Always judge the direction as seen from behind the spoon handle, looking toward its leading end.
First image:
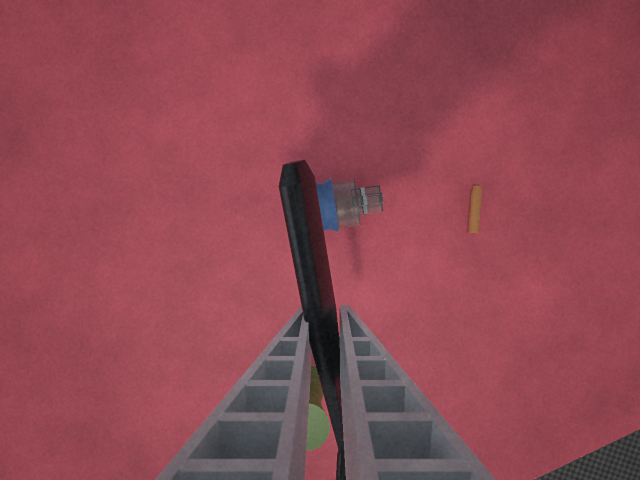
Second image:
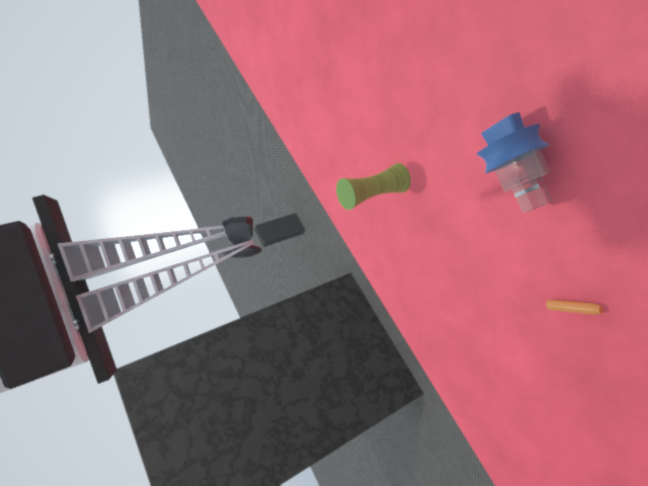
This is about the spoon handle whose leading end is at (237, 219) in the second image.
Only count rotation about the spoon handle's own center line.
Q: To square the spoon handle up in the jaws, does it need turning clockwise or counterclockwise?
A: Clockwise
